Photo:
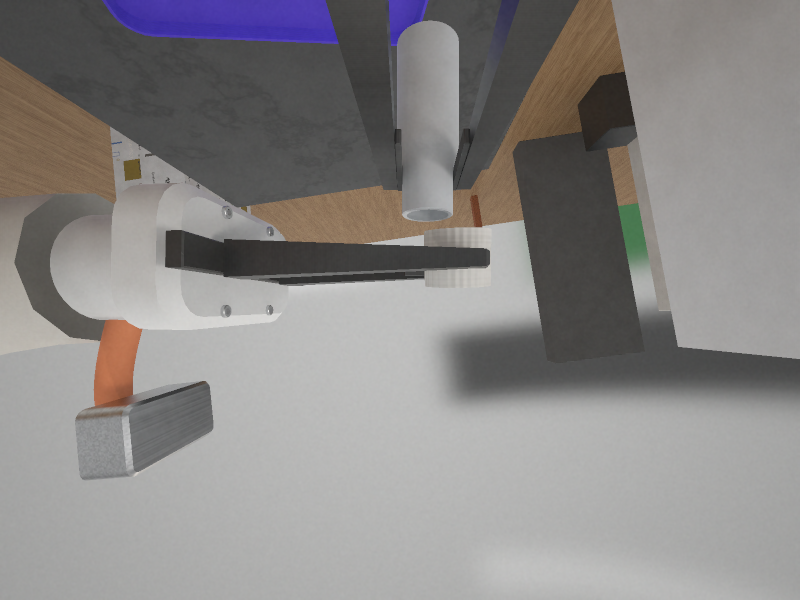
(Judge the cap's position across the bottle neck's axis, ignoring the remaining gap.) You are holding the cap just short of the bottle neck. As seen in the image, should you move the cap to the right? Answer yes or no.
No

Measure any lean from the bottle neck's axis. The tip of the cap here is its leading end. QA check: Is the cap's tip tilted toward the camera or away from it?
The tip is tilted 8° toward the camera.

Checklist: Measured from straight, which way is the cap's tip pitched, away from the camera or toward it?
The tip is pitched 8° toward the camera.

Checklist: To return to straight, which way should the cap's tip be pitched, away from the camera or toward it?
The tip should be pitched 8° away from the camera.
